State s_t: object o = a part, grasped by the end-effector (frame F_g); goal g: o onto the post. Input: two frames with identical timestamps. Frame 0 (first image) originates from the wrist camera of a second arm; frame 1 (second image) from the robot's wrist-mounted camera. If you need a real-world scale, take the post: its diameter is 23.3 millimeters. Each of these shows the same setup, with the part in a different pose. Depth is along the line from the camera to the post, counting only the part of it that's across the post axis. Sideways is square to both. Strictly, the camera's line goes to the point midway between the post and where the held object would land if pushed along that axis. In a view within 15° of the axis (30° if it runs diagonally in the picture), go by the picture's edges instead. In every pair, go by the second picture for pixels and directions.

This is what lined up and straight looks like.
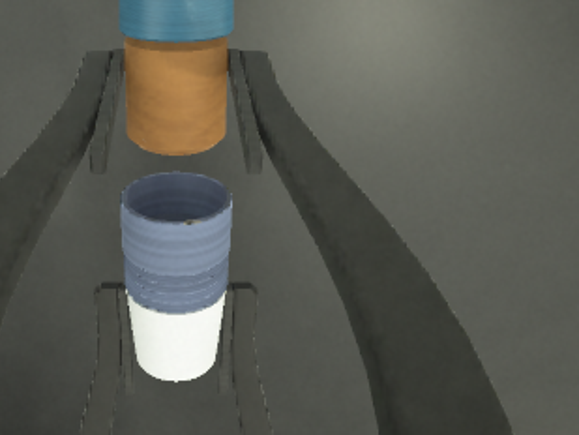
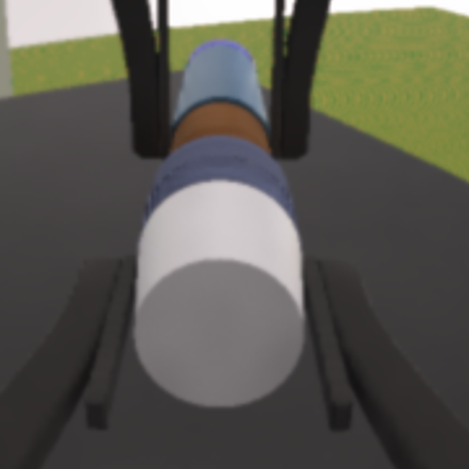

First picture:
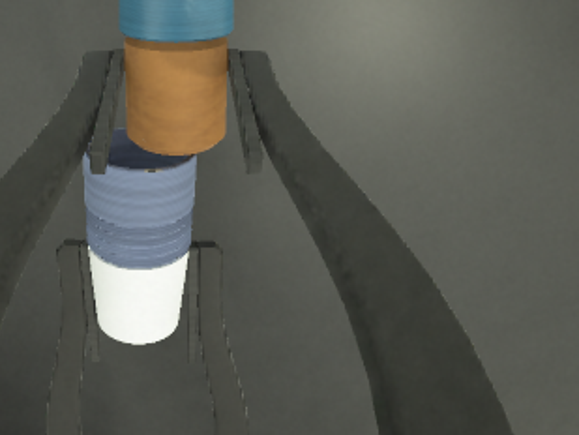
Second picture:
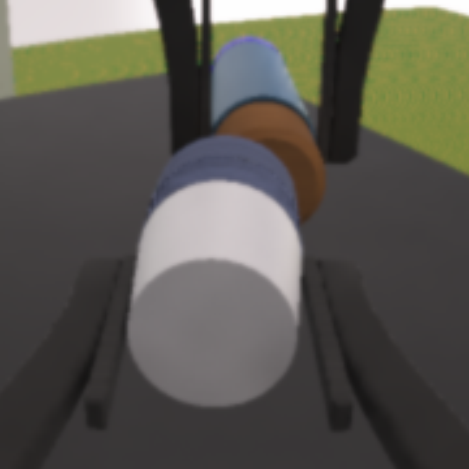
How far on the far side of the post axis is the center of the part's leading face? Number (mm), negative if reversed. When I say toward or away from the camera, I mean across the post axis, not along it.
1.9

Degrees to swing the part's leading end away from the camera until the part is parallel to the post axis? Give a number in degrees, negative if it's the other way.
-0.3

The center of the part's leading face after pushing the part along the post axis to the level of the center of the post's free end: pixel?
(225, 198)

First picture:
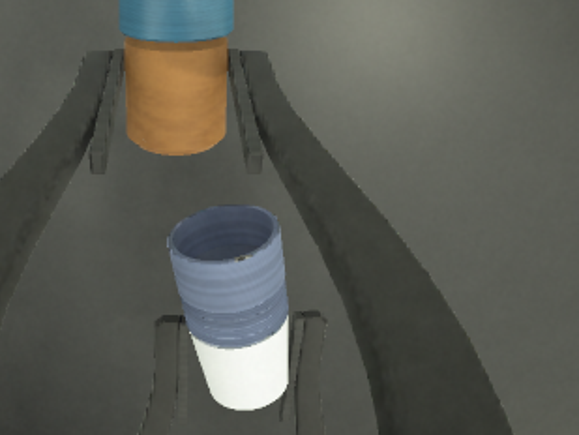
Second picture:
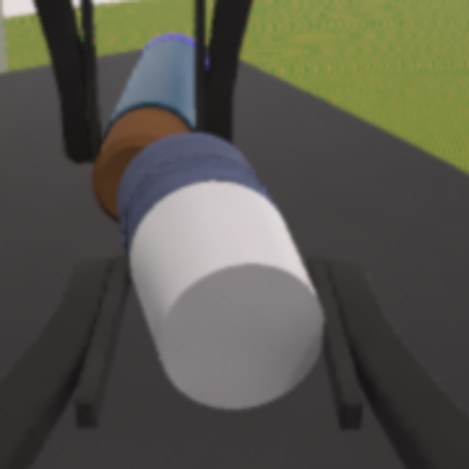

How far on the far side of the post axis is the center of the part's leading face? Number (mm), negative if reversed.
-7.6

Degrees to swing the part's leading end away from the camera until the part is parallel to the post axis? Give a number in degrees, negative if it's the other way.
-2.8

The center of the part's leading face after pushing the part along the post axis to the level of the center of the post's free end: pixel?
(191, 162)

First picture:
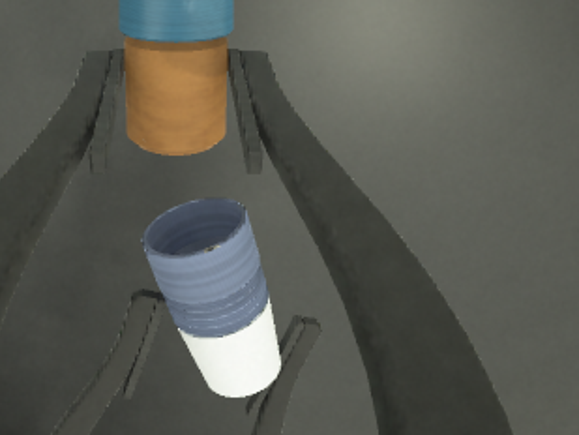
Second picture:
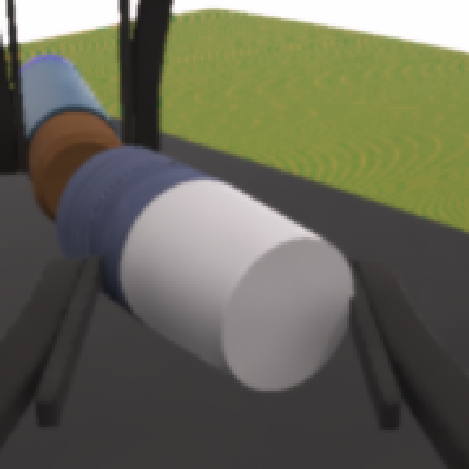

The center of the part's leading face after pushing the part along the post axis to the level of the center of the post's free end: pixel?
(105, 182)

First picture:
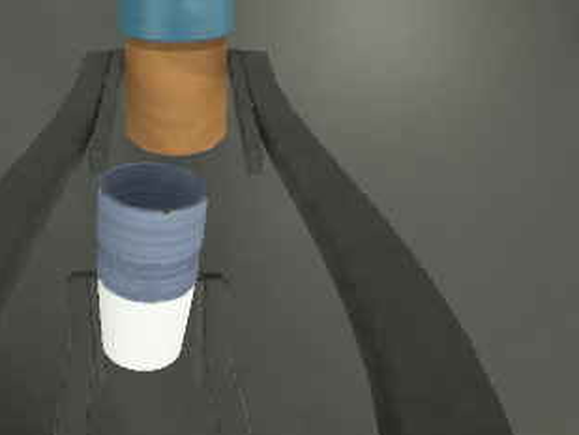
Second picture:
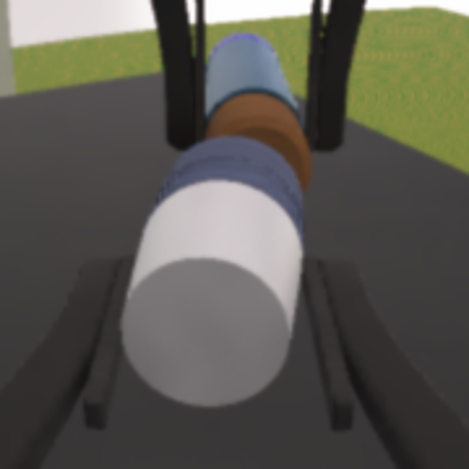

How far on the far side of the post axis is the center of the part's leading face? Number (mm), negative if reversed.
2.2

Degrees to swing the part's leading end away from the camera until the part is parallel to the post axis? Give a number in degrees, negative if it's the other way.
-0.7

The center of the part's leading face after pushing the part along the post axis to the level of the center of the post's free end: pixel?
(231, 182)
